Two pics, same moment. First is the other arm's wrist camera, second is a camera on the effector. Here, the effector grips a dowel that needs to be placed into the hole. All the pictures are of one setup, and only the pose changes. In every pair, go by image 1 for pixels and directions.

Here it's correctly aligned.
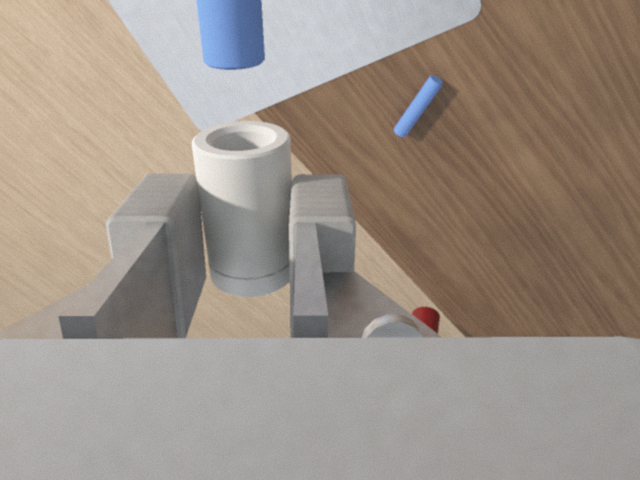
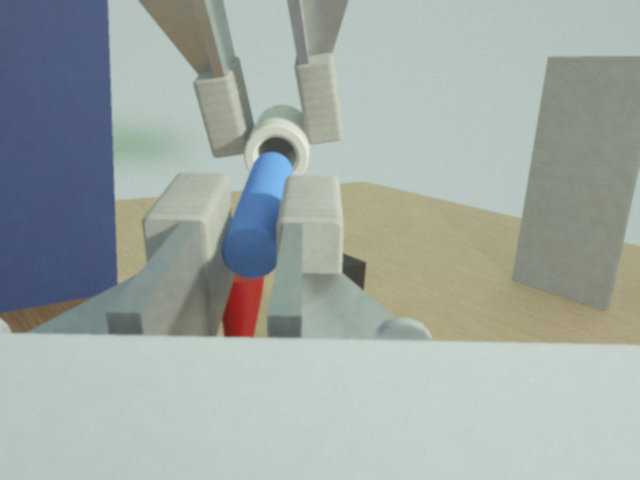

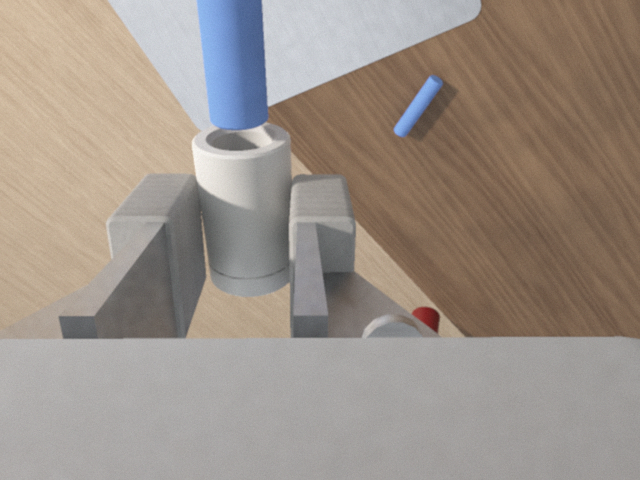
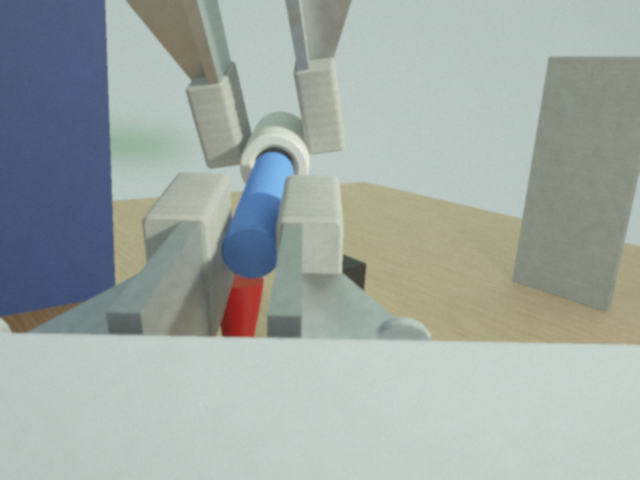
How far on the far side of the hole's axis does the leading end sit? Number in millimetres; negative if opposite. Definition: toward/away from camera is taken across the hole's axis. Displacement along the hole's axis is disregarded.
-0.1
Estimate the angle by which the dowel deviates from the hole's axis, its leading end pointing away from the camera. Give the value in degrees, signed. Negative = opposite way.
0
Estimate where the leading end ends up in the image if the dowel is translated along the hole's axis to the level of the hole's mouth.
(241, 137)
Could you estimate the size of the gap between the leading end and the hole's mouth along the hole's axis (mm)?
2.8

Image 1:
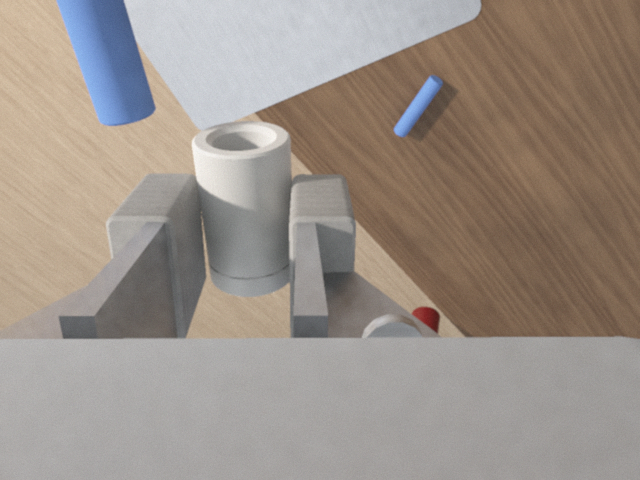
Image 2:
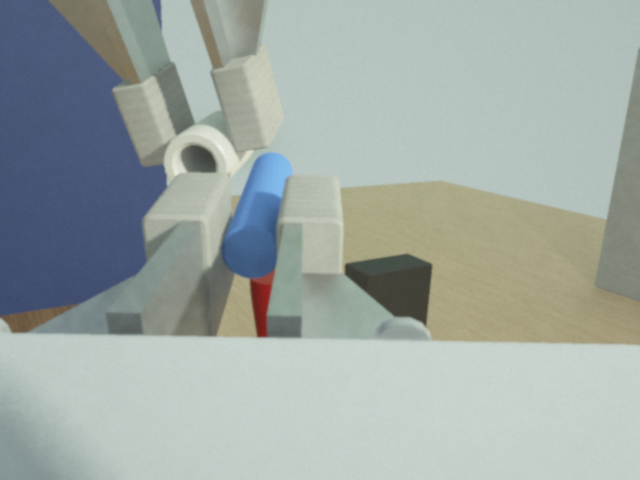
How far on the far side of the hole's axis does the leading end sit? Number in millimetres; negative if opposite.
+7.5
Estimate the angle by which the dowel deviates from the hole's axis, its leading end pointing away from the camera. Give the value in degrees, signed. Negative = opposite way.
-3
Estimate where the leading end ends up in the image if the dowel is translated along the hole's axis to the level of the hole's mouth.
(131, 131)
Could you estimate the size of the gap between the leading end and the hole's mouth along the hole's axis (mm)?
2.5

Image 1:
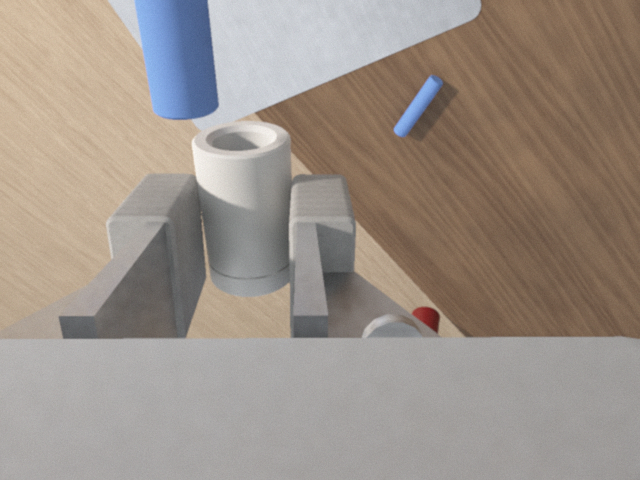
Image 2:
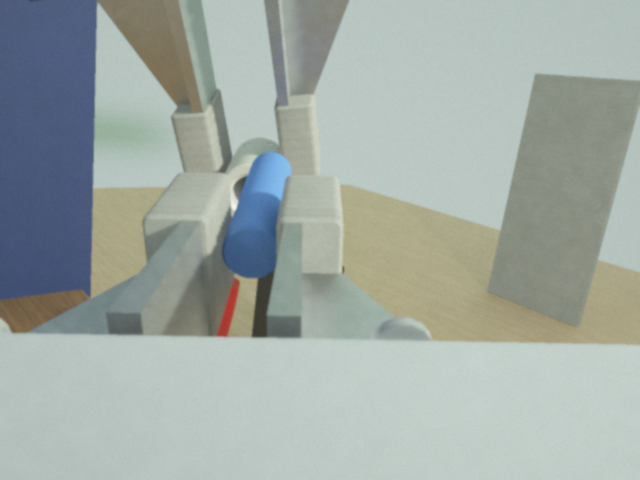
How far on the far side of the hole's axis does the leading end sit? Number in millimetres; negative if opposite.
-6.6
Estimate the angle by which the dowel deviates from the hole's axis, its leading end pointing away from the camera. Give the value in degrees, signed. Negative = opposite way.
0
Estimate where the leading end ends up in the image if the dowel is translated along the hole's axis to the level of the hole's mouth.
(193, 157)
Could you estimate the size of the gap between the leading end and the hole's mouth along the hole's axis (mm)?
7.3

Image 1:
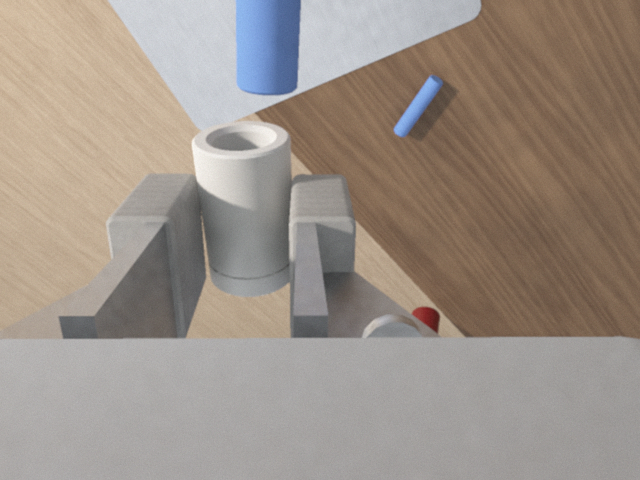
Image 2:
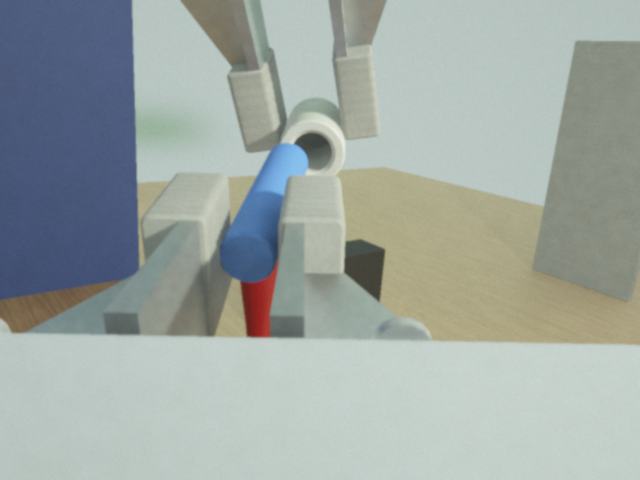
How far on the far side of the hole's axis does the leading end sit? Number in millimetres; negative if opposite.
-1.7
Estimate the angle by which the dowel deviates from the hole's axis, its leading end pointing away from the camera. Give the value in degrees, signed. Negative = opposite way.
-2
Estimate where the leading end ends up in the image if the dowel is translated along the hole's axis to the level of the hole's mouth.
(270, 139)
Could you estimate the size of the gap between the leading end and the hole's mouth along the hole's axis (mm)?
8.2

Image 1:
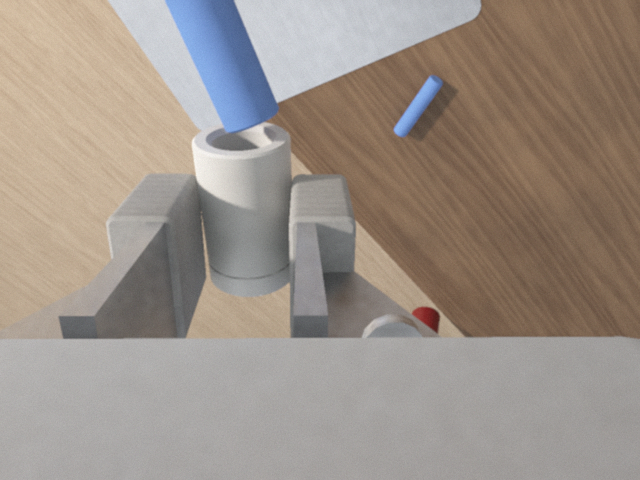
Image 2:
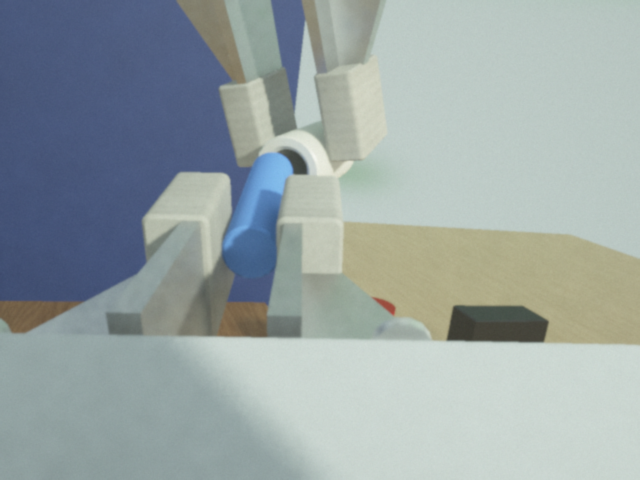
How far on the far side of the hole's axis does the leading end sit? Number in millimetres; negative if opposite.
-0.8
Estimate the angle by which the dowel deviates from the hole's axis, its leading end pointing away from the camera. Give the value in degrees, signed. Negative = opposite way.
-9
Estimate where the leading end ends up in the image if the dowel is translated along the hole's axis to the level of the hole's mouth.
(254, 138)
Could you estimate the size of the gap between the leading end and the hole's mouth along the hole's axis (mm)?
2.7
